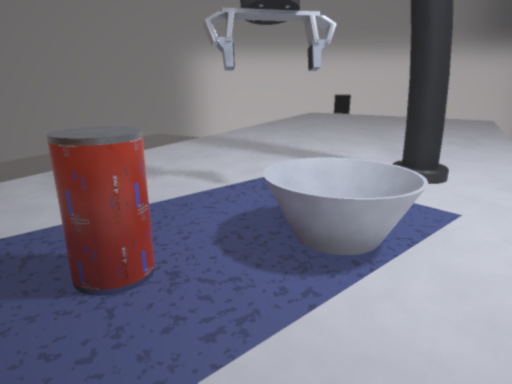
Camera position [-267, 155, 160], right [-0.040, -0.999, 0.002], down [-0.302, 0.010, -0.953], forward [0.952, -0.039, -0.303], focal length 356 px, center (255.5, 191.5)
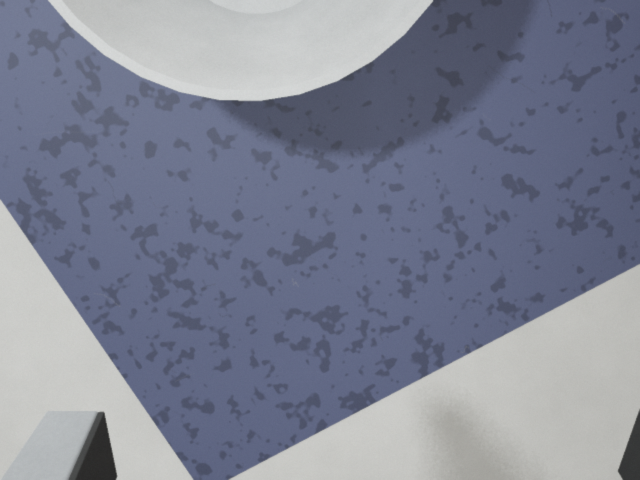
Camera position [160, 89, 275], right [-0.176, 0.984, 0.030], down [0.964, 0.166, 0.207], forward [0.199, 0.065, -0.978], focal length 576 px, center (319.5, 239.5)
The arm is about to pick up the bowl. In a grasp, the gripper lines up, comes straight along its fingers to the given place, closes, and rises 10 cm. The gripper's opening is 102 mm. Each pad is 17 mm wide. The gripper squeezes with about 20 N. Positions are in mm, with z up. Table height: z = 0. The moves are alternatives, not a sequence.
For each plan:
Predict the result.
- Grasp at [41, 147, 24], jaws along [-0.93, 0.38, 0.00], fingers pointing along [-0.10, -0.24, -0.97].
A finger hits the bowl on the way in.
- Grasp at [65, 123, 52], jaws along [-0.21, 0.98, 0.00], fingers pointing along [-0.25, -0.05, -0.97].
It swings in the fingers, since they grip too far from its center of mass.
